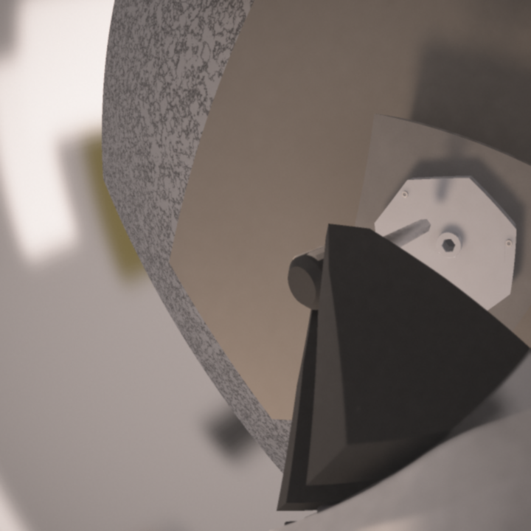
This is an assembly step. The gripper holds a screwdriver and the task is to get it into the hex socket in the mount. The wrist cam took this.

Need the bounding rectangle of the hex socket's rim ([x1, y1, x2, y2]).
[442, 239, 454, 251]
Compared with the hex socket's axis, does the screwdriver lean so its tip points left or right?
Right
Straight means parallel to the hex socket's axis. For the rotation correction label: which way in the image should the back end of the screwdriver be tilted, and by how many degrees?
Right, 7°
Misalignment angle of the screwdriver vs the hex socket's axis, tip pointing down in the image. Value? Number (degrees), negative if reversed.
1
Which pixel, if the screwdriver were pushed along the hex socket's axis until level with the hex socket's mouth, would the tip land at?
[429, 220]
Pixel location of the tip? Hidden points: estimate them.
[425, 225]
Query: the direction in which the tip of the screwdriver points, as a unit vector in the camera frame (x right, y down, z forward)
[0.81, -0.30, 0.50]
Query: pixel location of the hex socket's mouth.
[448, 245]
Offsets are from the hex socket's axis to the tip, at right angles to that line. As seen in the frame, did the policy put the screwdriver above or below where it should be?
Above
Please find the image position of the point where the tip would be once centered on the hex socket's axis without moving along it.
[444, 251]
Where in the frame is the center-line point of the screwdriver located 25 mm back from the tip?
[409, 233]
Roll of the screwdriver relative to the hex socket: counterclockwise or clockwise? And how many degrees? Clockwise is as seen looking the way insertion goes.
0 degrees
